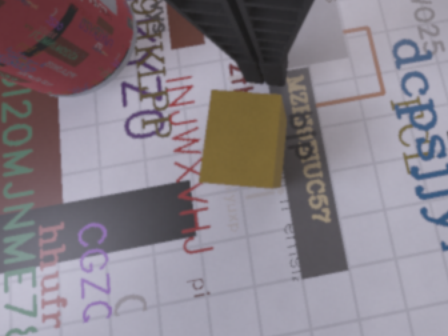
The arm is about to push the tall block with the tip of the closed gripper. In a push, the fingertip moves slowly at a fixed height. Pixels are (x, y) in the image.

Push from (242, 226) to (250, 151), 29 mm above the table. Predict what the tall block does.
It slides along with almost no turn.
